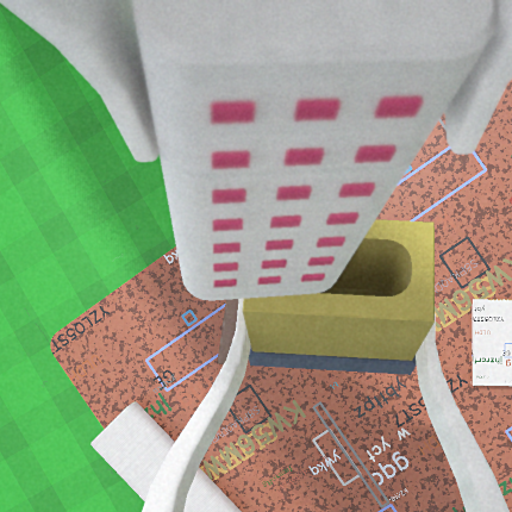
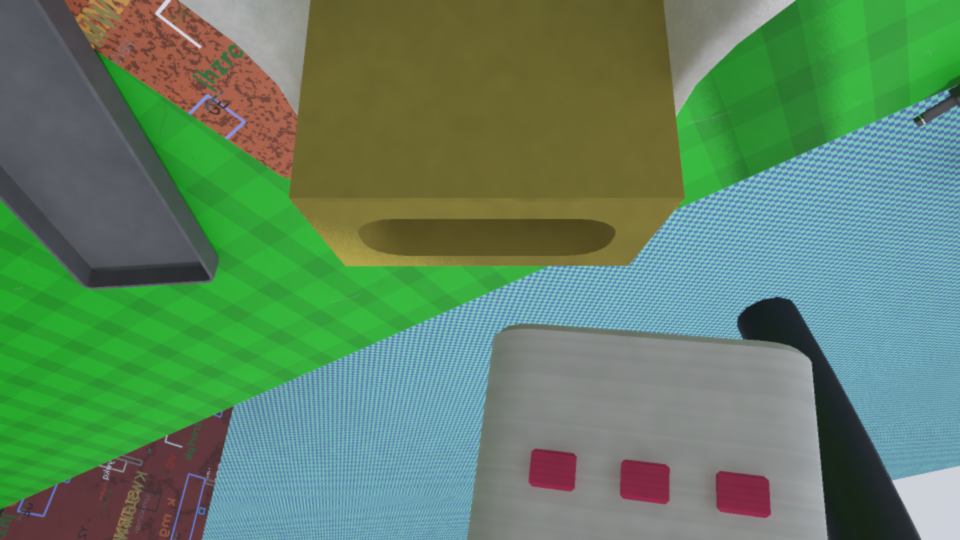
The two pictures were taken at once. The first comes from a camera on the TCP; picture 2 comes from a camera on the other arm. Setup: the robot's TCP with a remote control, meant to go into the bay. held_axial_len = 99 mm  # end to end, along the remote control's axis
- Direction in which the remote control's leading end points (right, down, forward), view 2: [0.13, -0.92, 0.38]
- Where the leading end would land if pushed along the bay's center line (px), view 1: (264, 292)

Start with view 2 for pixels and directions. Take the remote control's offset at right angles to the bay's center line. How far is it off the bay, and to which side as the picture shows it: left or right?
21.4 mm to the right

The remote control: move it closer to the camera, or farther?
Farther

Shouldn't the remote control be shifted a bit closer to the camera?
No
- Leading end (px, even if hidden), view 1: (260, 265)
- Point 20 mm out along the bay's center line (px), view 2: (486, 367)

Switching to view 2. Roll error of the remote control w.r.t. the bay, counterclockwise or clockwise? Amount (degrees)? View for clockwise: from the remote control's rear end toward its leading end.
10 deg counterclockwise
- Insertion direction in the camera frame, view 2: [0.00, -0.96, 0.29]
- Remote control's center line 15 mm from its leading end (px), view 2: (638, 467)
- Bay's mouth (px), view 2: (486, 239)
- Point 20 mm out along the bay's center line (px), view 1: (344, 233)
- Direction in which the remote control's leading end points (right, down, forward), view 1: [-0.11, 0.22, 0.97]
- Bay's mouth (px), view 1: (340, 265)
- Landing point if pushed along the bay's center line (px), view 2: (630, 216)

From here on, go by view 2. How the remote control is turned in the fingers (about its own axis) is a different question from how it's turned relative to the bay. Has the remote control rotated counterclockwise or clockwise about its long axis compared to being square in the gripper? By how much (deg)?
5 deg counterclockwise
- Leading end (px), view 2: (641, 348)

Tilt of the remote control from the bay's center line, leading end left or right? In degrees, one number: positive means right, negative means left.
7

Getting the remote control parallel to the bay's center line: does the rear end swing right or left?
Right

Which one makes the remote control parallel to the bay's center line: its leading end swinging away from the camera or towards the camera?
Towards

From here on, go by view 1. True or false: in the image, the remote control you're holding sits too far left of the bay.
True

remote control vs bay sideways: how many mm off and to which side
20.9 mm, left
